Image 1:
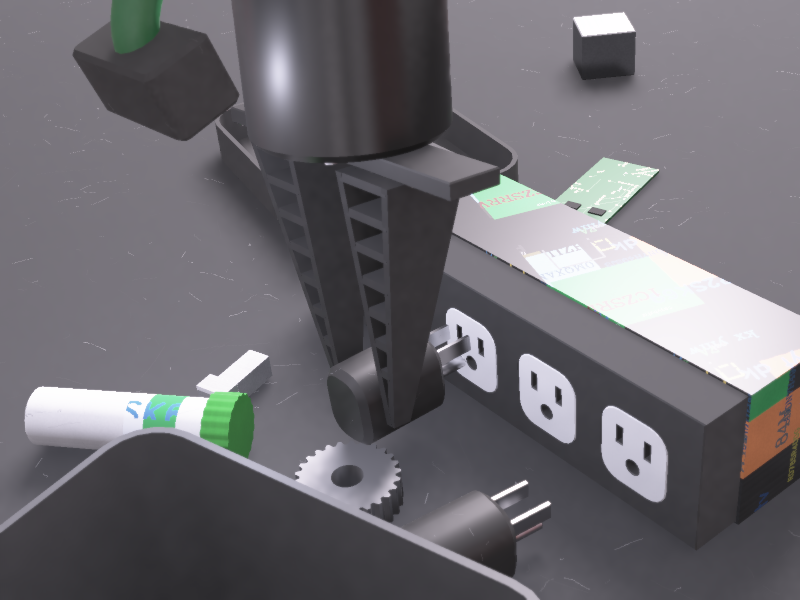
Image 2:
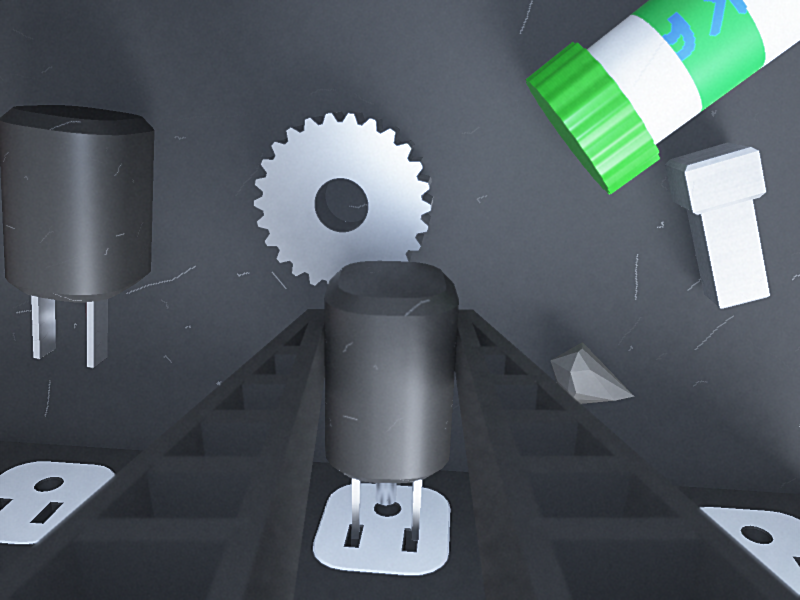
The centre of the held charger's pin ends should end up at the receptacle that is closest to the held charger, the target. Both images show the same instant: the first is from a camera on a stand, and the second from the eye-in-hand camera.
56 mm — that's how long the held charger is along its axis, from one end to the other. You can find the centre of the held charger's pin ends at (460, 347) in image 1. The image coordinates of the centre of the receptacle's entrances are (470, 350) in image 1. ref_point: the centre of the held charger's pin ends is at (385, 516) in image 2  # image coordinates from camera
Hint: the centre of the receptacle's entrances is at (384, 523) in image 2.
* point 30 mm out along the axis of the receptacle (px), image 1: (411, 383)
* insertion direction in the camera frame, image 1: [0.78, -0.40, 0.48]
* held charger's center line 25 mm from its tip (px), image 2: (388, 416)
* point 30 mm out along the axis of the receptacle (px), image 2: (386, 405)
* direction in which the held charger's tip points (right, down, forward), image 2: [-0.03, 0.95, 0.30]
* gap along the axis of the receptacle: 4.5 mm
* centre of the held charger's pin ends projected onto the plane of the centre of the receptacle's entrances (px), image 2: (385, 533)
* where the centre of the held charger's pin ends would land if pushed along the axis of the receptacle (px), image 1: (469, 342)
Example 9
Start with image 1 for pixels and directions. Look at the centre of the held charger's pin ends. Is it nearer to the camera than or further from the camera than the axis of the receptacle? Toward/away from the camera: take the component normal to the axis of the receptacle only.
nearer
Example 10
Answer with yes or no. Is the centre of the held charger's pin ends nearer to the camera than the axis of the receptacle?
yes
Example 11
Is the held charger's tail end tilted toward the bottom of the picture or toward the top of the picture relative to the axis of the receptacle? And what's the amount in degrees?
1° up
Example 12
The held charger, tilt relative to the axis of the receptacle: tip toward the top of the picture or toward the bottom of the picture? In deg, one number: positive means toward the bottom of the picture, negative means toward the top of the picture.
1
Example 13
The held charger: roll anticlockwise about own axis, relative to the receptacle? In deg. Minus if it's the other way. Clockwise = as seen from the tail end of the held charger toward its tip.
6
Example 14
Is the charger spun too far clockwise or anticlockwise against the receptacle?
anticlockwise
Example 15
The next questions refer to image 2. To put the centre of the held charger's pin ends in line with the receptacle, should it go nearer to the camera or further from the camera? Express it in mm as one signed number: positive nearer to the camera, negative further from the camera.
-3.7
